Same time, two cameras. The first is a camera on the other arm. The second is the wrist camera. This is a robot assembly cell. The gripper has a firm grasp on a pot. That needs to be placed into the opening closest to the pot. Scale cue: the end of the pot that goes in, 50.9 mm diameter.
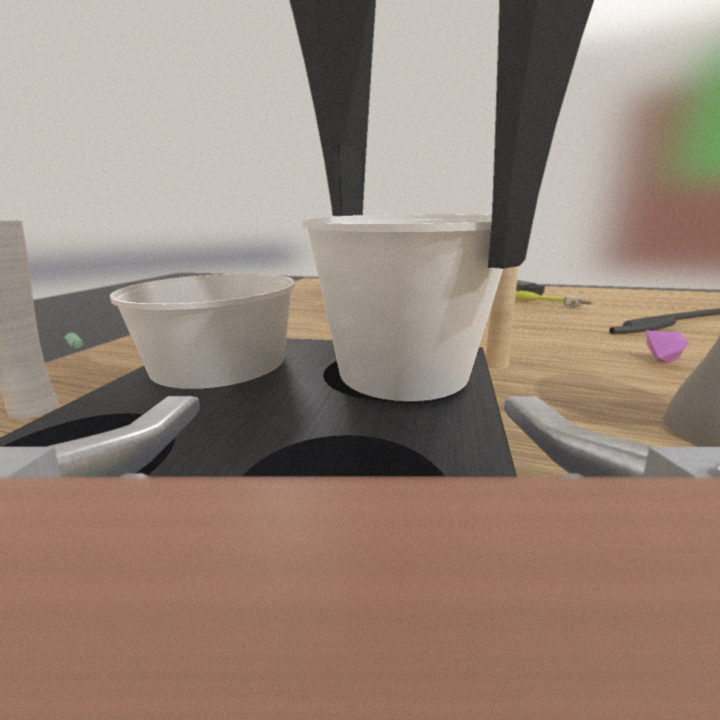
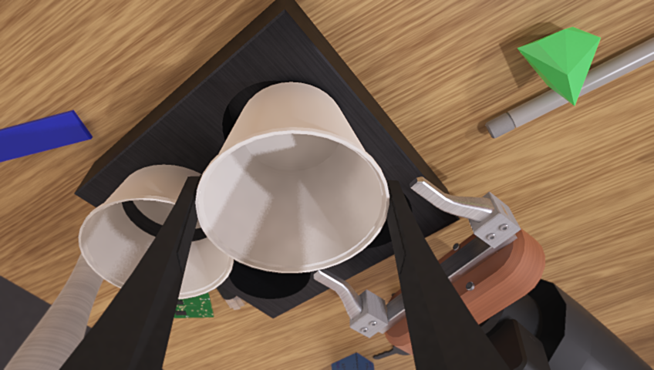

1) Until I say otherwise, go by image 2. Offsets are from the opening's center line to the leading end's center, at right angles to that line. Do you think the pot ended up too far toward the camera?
Yes

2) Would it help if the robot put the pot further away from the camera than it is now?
Yes

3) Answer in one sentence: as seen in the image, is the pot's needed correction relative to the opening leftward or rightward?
Its needed correction is leftward.

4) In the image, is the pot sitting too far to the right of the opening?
Yes

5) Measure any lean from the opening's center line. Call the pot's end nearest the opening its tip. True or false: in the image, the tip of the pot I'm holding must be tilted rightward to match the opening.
True

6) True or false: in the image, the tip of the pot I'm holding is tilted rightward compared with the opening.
False

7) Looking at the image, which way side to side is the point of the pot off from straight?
Left
